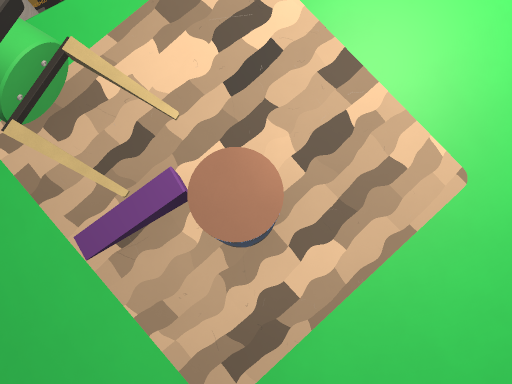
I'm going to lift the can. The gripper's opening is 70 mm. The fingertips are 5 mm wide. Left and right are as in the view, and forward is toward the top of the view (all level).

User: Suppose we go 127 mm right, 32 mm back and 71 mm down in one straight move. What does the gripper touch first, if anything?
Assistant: The plastic wedge
